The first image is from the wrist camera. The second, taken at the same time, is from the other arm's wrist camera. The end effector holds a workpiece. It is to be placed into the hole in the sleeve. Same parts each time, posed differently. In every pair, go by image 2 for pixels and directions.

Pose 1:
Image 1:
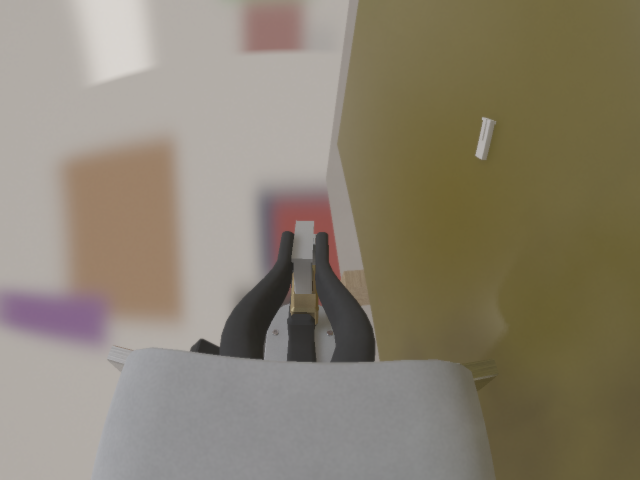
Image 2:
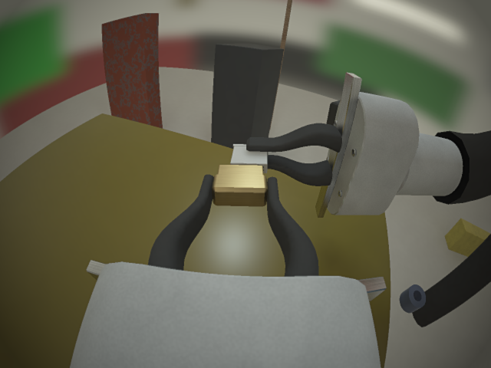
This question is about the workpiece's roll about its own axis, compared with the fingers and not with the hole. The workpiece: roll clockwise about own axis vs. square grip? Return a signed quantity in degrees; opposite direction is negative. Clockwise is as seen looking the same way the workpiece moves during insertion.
0.0

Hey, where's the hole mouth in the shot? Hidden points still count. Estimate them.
(240, 171)

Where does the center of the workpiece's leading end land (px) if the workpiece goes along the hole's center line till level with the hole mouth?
(248, 171)

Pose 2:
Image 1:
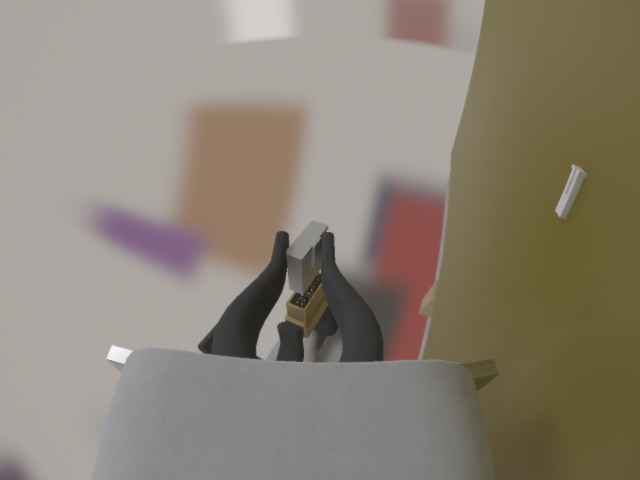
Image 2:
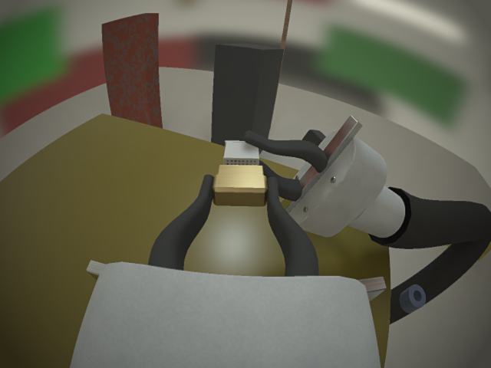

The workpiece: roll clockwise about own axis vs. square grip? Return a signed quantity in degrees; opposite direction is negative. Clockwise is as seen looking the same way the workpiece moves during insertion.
25.3

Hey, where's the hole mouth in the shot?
(240, 171)

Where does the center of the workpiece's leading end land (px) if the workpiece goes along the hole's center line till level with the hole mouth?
(240, 171)

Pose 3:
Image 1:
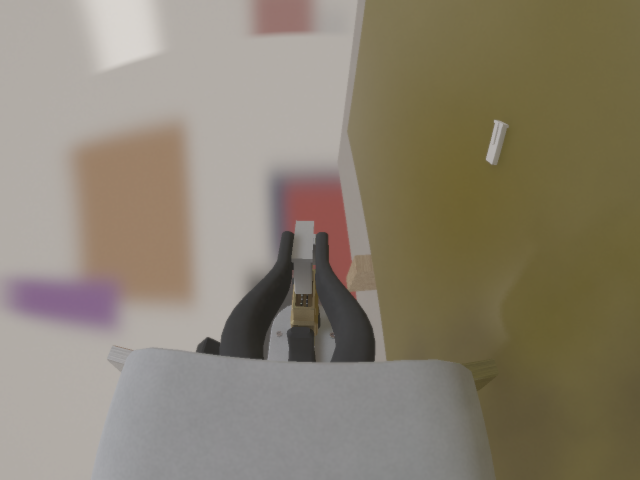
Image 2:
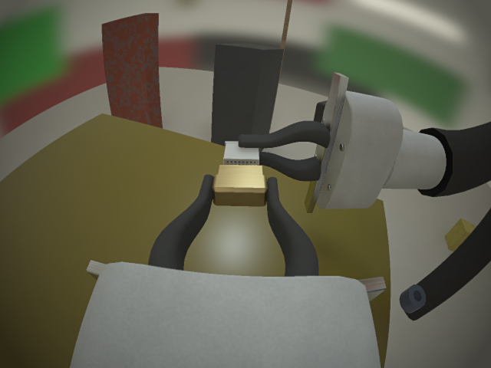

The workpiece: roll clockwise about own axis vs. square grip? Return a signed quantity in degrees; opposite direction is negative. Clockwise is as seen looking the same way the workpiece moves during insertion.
0.0

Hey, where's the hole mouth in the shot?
(240, 171)

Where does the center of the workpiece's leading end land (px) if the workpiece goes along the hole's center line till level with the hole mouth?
(240, 171)

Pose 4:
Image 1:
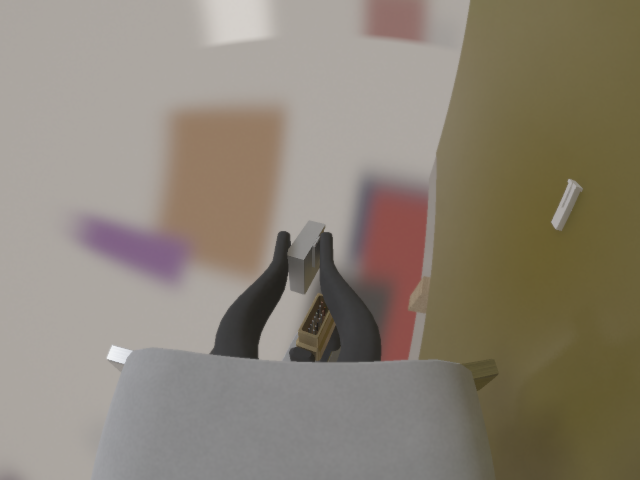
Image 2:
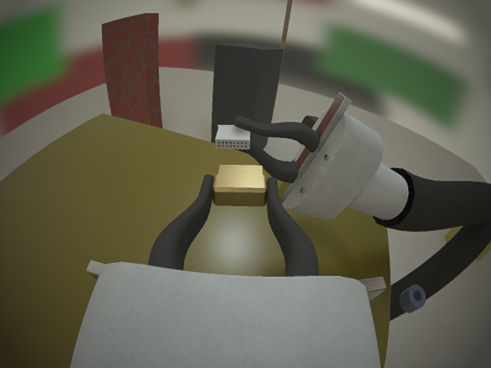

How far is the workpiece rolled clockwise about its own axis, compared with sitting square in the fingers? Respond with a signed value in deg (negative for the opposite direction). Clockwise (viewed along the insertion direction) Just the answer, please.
20.2

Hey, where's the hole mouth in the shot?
(240, 171)

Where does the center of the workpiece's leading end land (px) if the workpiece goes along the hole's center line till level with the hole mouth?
(230, 160)
